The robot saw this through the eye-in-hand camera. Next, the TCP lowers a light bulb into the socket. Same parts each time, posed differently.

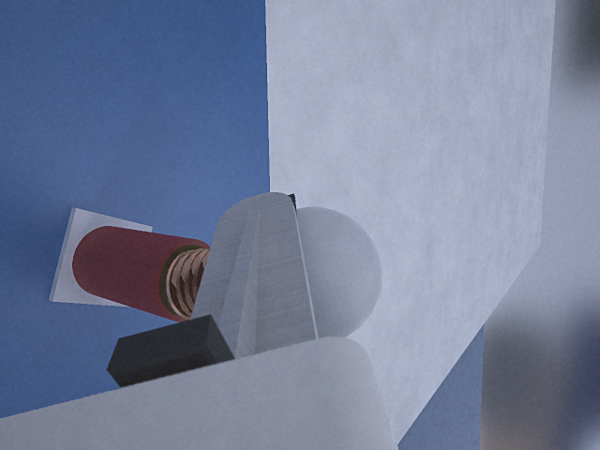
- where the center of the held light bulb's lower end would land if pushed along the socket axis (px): [185, 284]
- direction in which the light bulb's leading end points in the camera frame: [-0.84, 0.13, 0.53]

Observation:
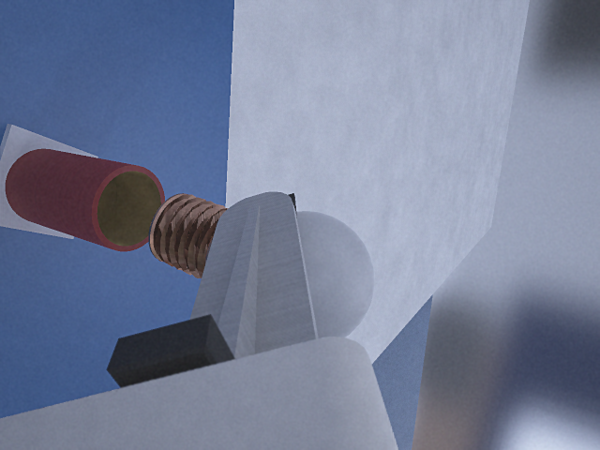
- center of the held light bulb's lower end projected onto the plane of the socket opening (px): [144, 218]
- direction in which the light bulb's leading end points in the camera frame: [-0.86, -0.30, 0.40]

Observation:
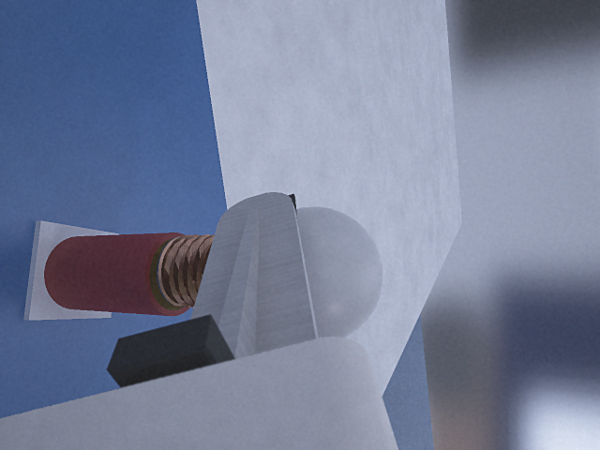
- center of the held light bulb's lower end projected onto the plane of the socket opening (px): [166, 270]
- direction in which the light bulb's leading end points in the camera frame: [-0.89, 0.02, 0.46]

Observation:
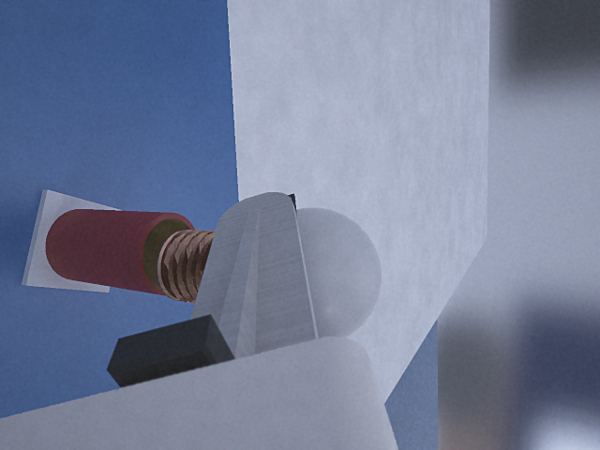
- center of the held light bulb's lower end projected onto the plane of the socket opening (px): [163, 262]
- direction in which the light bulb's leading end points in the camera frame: [-0.88, -0.02, 0.47]

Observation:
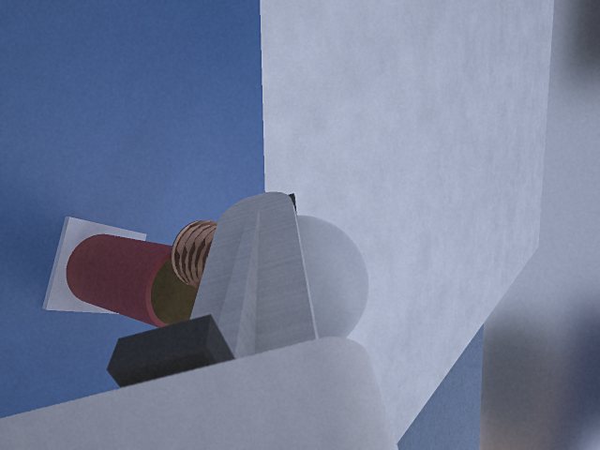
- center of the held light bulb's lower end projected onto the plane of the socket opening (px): [194, 251]
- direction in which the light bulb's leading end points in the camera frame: [-0.72, -0.14, 0.68]

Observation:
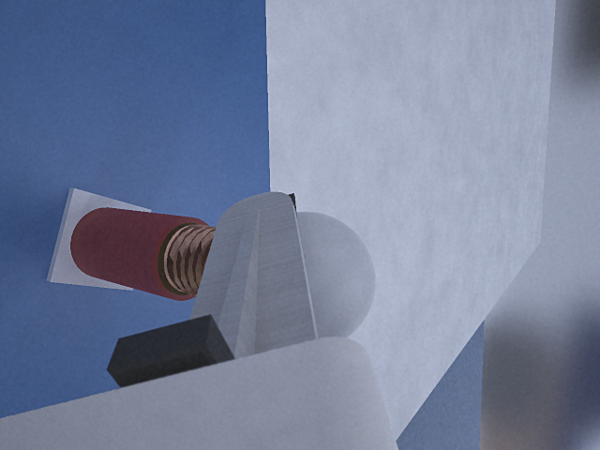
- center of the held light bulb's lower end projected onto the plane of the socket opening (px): [188, 257]
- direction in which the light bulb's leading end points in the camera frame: [-0.81, -0.08, 0.58]

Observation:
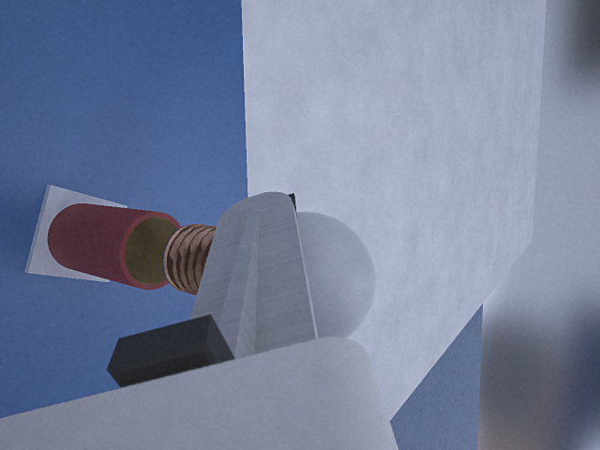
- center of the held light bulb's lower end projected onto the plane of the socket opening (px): [155, 250]
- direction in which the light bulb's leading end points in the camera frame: [-0.81, -0.09, 0.58]
